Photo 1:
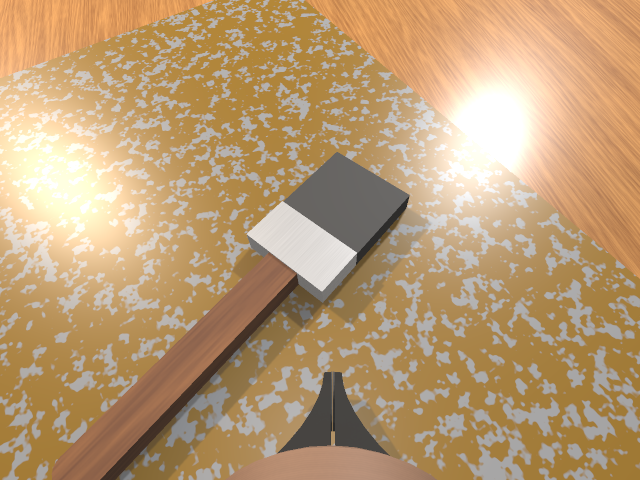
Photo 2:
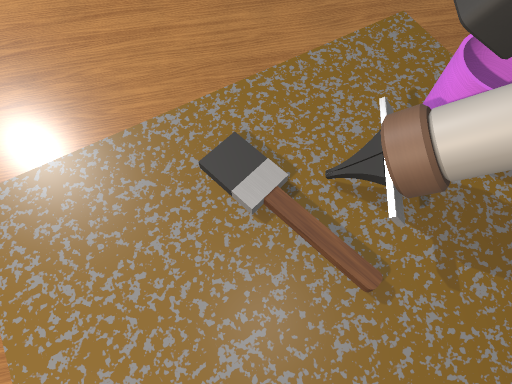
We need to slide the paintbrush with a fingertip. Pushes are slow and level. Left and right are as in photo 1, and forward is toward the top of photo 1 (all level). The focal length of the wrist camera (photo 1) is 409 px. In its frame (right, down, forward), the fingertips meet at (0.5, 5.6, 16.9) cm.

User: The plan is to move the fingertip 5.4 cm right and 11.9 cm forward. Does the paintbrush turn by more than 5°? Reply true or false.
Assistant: false
